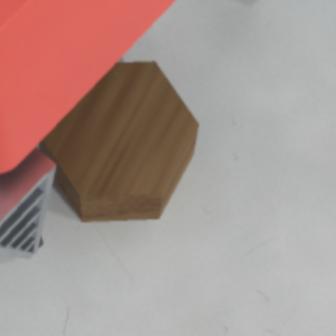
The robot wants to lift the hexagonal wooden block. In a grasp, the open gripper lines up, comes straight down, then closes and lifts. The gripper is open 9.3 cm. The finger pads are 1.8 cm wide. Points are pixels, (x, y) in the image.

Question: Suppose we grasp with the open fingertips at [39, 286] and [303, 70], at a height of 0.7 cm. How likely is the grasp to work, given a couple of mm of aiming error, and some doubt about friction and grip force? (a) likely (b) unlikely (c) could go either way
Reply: c
